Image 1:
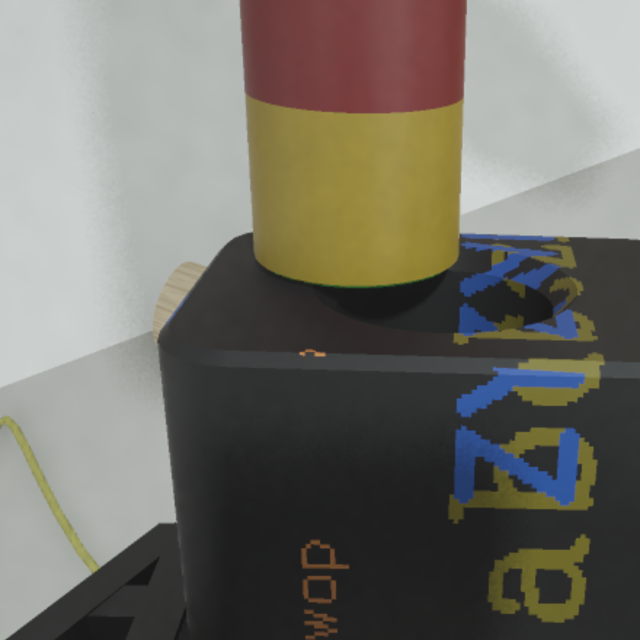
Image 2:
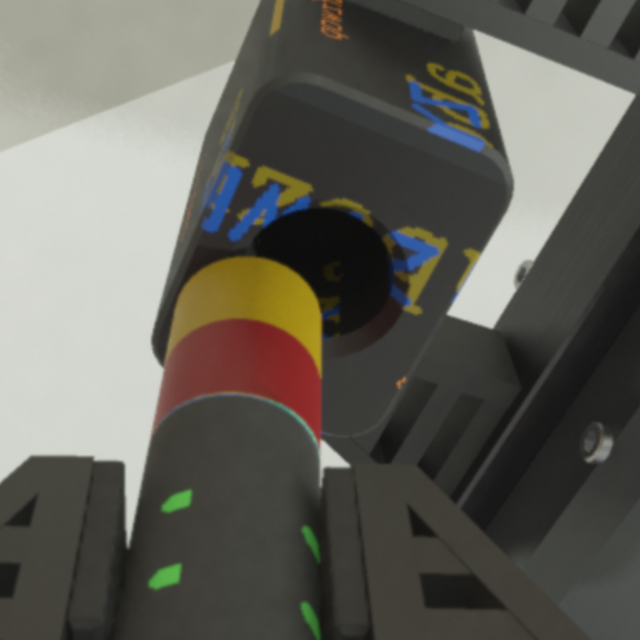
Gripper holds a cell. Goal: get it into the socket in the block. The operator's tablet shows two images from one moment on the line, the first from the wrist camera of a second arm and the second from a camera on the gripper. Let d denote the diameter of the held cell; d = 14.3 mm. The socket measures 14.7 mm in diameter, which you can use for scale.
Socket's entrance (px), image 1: (445, 284)
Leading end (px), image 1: (357, 255)
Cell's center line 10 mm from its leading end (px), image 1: (355, 112)
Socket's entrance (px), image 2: (317, 282)
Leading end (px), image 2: (248, 318)
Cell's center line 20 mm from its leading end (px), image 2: (235, 444)
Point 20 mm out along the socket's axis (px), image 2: (311, 405)
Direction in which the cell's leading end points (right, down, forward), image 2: [0.04, -0.52, 0.85]
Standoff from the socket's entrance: 0 mm
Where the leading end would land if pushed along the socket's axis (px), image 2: (248, 317)
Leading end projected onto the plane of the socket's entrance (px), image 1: (357, 259)

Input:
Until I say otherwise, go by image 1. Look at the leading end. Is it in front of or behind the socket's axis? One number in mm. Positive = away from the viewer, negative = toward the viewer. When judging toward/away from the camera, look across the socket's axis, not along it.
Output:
5

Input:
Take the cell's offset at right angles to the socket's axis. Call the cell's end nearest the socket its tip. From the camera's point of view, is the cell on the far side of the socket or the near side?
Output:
The far side

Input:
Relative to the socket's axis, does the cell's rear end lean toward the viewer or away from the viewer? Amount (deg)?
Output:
1 degree toward

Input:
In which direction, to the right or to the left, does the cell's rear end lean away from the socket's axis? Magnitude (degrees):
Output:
0 degrees

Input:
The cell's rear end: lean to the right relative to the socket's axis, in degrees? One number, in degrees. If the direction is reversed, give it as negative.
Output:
0

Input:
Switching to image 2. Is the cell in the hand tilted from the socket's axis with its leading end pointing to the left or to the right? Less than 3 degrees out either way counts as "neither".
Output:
neither
